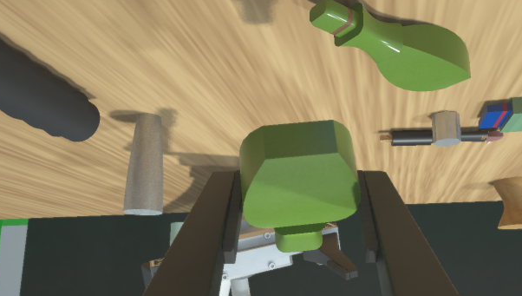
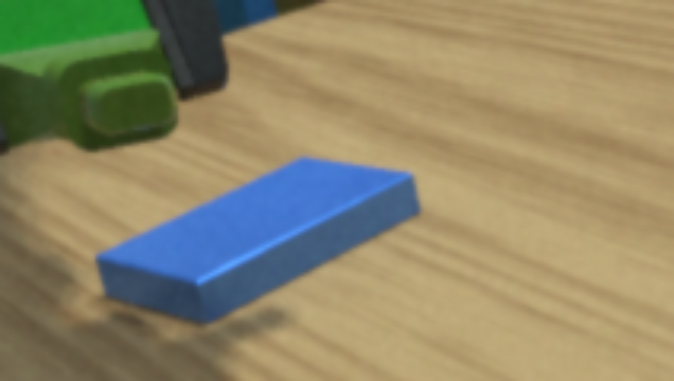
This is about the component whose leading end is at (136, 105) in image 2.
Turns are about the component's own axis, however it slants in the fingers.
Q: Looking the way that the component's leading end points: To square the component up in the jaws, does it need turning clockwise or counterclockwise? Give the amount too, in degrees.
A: Clockwise, 6 deg
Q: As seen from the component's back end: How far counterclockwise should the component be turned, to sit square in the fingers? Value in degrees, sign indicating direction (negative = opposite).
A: -6
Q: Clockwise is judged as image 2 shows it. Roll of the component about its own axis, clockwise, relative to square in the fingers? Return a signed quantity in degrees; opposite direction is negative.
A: 6
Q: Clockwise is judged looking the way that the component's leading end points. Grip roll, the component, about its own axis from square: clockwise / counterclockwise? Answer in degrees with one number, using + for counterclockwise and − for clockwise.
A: 6
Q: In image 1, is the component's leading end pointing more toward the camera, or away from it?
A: Away
